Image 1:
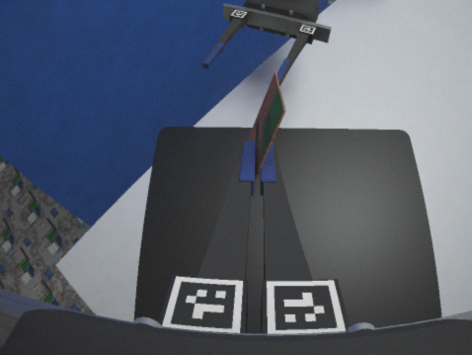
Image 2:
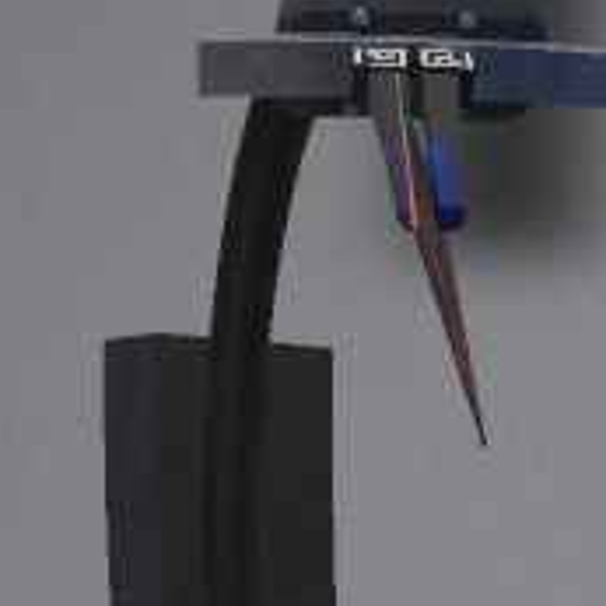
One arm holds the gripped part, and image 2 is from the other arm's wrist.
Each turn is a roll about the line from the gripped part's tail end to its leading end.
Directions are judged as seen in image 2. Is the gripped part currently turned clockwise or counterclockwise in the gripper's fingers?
counterclockwise

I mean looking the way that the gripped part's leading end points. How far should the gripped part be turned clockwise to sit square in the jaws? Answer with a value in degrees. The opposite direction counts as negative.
-20

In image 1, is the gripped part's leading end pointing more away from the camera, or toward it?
away

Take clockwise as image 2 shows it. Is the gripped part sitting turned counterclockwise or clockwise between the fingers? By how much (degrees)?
counterclockwise, 20 degrees
